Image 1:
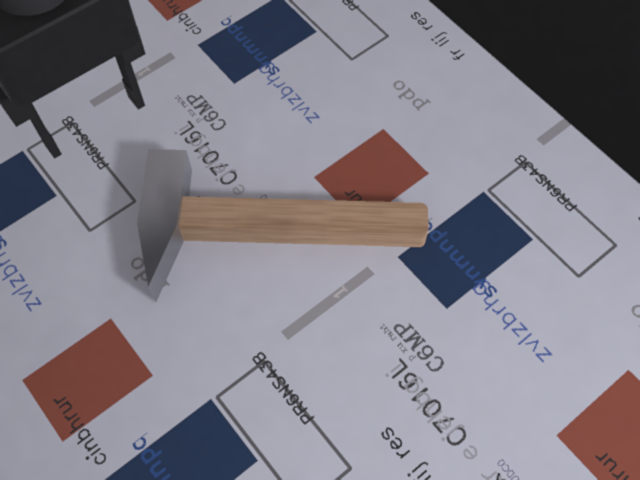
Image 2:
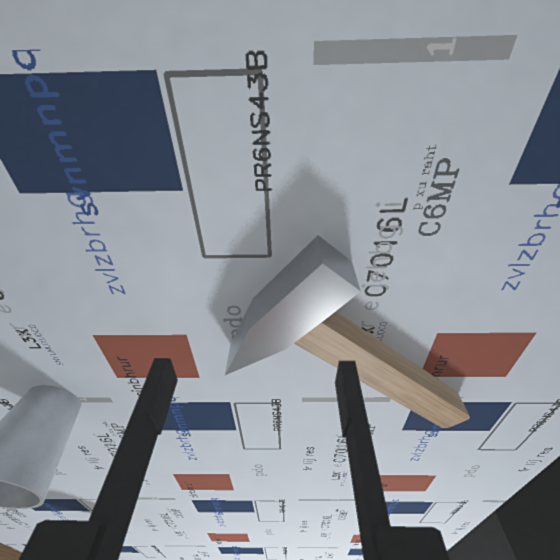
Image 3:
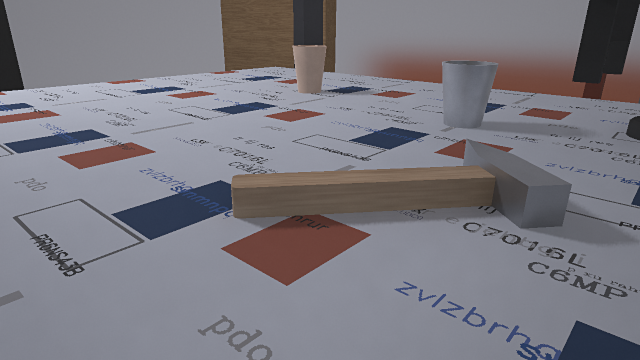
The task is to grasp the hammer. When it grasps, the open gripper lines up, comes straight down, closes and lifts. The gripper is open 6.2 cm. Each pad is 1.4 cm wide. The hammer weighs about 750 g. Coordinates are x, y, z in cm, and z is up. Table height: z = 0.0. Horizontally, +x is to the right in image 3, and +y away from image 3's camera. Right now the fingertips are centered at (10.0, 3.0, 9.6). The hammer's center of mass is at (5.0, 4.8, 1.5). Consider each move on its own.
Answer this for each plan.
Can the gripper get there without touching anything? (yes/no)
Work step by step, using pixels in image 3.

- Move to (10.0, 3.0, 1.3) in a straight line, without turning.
Path of the gripper's tip: (598, 77) to (571, 194)
Height above the table: 9.6 cm to 1.3 cm
After 6.5 cm, a finger hits the hammer at (553, 180).
Answer: no

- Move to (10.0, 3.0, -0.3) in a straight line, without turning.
Path of the gripper's tip: (598, 77) to (566, 213)
Height above the table: 9.6 cm to -0.3 cm
After 6.6 cm, a finger hits the hammer at (553, 180).
Answer: no

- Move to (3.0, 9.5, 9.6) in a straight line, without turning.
Path of the gripper's tip: (598, 77) to (460, 67)
Height above the table: 9.6 cm to 9.6 cm
Nothing is in the way.
Answer: yes

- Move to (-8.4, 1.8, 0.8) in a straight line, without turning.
Path of the gripper's tip: (598, 77) to (318, 204)
Height above the table: 9.6 cm to 0.8 cm
After 17.1 cm, a finger hits the hammer at (395, 176).
Answer: no
